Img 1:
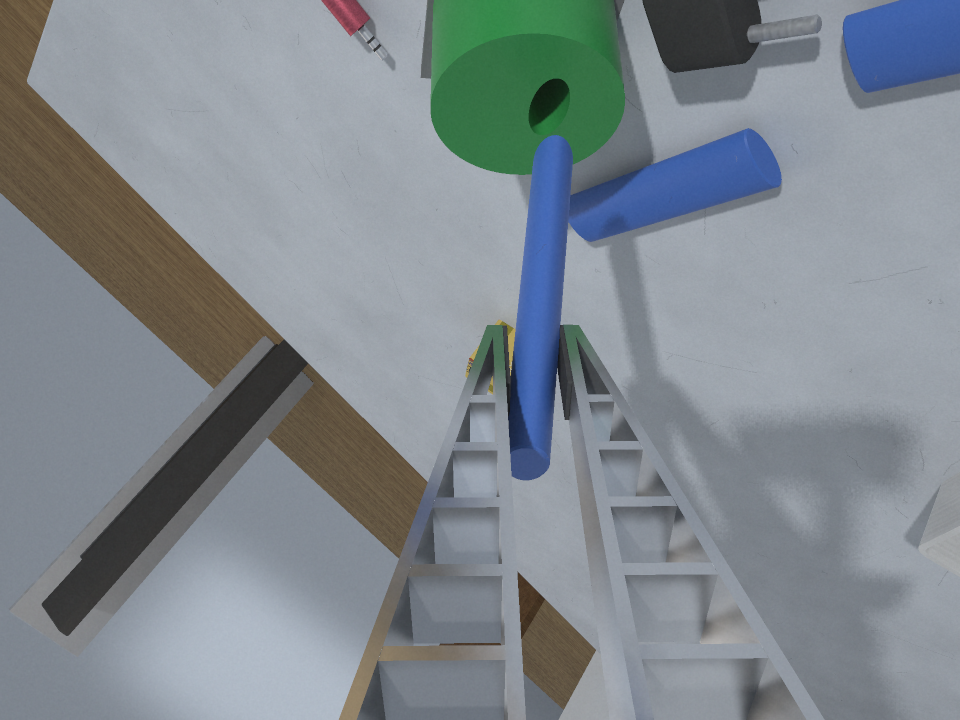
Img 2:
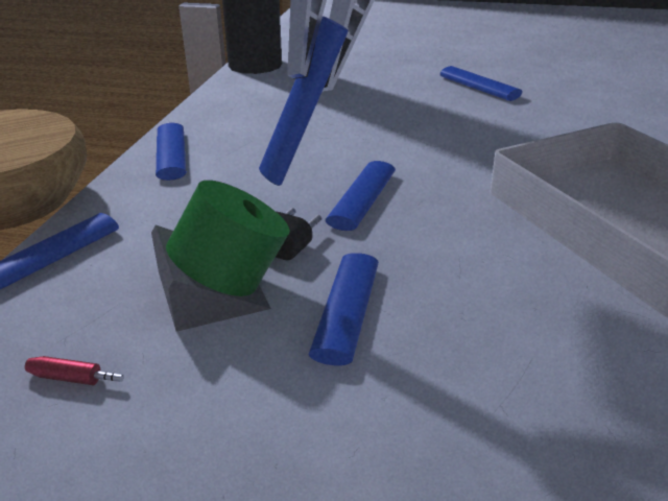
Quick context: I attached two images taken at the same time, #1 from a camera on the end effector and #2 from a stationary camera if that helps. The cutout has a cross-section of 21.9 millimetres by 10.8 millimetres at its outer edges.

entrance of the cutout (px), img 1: [549, 108]
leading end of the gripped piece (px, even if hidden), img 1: [552, 162]
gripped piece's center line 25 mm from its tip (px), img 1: [545, 239]
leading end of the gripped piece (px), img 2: [269, 176]
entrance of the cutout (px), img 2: [252, 209]
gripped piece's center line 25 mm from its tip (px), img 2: [288, 134]
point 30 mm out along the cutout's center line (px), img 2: [279, 161]
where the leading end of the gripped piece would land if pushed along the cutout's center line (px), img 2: [252, 208]
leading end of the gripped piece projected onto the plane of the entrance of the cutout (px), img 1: [549, 105]

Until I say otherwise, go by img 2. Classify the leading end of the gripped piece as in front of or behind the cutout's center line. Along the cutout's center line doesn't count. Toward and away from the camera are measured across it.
behind

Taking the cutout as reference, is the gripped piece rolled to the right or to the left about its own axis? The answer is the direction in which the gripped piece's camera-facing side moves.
right

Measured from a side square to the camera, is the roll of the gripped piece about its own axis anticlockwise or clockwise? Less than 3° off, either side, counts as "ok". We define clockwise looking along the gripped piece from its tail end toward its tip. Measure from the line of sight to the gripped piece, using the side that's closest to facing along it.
anticlockwise

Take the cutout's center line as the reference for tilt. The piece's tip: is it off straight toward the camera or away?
Away, by 3°.

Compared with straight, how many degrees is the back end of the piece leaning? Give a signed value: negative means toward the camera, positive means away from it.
-3°

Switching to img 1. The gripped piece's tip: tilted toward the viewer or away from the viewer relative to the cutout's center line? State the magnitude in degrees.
away, 2°

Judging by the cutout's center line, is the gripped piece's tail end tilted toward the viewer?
yes
